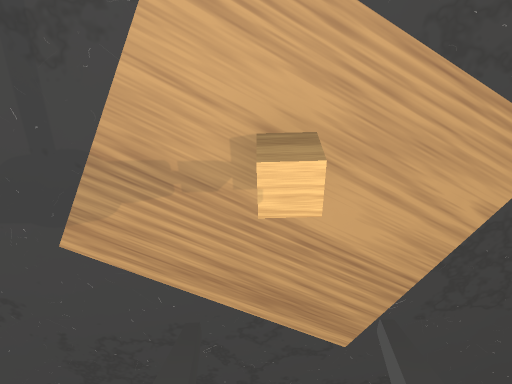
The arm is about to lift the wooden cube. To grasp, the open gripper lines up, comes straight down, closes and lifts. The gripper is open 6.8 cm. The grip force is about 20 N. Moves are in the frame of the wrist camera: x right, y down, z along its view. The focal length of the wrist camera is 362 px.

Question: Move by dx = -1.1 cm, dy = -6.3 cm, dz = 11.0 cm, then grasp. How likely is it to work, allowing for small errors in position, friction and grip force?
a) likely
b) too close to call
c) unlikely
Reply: c

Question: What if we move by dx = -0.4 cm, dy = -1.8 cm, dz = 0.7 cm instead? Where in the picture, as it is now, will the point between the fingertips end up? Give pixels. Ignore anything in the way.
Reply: (278, 274)

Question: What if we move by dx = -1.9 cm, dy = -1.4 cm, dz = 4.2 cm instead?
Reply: (244, 267)

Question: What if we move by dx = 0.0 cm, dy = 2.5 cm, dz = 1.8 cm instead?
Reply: (285, 368)

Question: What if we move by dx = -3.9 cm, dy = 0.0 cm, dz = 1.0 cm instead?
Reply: (191, 317)

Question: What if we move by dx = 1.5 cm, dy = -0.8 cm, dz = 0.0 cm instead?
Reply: (328, 305)

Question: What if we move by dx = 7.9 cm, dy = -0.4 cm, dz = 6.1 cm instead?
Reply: (421, 277)

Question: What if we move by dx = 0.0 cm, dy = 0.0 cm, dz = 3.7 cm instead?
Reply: (282, 297)

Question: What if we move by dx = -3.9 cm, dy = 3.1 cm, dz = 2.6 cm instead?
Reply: (197, 374)
